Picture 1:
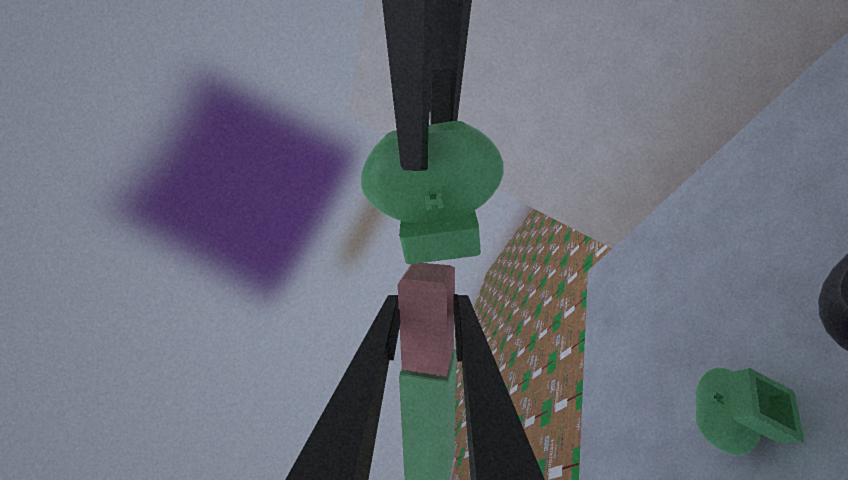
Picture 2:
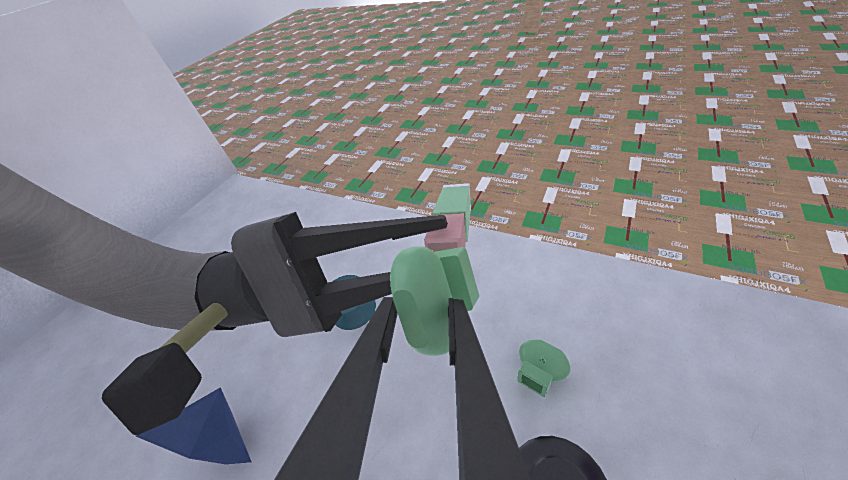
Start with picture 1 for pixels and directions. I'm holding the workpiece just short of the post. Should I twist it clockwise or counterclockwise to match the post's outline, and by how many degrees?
Clockwise, 13 degrees.

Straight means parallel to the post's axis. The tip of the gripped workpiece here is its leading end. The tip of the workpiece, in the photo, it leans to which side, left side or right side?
right

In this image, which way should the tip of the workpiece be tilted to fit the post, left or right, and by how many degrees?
Left, 8 degrees

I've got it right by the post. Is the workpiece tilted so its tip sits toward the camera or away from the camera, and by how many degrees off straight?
Tip away from the camera, 13°

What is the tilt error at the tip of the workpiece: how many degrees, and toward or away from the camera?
13° away from the camera

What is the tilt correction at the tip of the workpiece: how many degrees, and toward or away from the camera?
13° toward the camera

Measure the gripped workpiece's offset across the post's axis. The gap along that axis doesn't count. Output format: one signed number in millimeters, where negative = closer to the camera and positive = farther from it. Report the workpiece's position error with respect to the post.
2

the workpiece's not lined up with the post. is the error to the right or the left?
to the right

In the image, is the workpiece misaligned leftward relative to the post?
No

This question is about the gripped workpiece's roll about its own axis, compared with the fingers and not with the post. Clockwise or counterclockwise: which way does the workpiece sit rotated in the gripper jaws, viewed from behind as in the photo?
Counterclockwise

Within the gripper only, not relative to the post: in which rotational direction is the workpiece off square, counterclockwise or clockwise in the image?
Counterclockwise
